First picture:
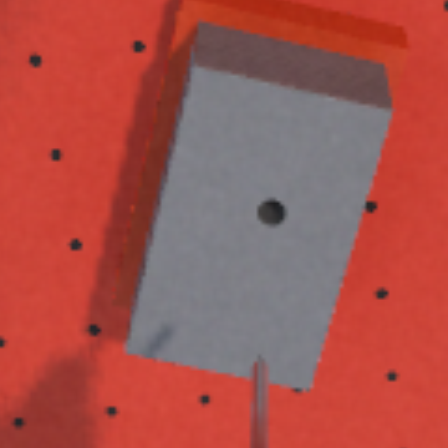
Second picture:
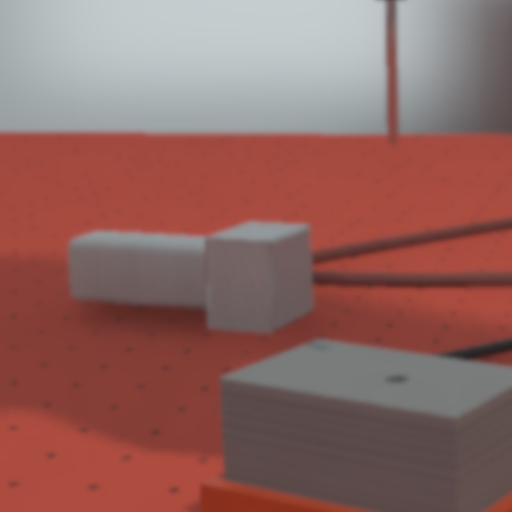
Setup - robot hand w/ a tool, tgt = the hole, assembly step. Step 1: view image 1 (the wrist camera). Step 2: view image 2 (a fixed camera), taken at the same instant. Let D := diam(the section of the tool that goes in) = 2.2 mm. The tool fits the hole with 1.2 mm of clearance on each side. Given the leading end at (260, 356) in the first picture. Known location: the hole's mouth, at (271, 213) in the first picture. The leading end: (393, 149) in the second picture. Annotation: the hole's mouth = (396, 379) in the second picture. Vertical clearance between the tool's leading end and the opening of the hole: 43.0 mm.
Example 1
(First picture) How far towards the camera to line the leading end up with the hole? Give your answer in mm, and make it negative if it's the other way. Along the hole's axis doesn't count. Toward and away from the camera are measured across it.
+0.3
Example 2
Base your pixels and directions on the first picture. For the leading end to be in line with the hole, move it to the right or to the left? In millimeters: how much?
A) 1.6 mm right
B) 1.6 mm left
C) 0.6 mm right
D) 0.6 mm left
A
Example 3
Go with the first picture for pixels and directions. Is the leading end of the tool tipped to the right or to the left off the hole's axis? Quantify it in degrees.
0 degrees
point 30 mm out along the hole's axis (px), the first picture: (271, 306)
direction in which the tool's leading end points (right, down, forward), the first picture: [-0.02, -0.42, 0.91]
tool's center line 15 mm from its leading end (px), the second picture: (391, 66)
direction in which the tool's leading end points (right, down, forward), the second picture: [0.00, 0.98, 0.17]
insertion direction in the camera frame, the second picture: [0.00, 0.98, 0.17]
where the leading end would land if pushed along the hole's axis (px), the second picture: (397, 376)
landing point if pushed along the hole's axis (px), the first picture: (261, 214)
